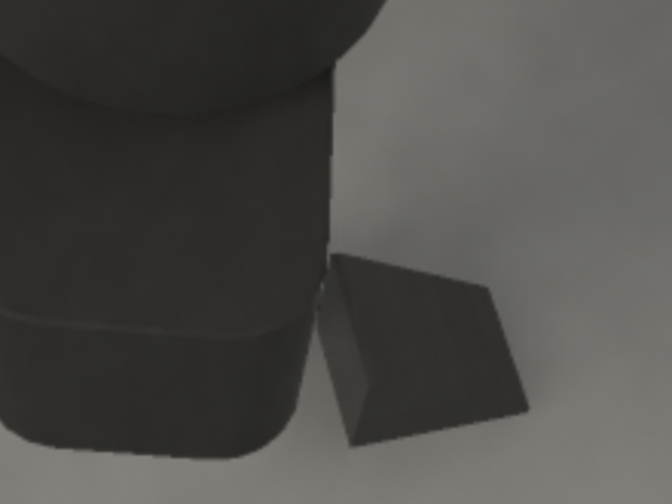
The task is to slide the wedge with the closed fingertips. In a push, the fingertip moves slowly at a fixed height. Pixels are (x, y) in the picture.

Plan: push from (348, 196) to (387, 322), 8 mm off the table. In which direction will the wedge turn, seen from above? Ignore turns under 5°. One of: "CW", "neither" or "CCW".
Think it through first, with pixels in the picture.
In the picture, it goes mostly down.
The center of mass is at (402, 350). Projected to the push's height, it's at (399, 359).
The push's line passes through the center of mass.
Pushing down, through the center of mass, slides it with almost no turn.
Answer: neither
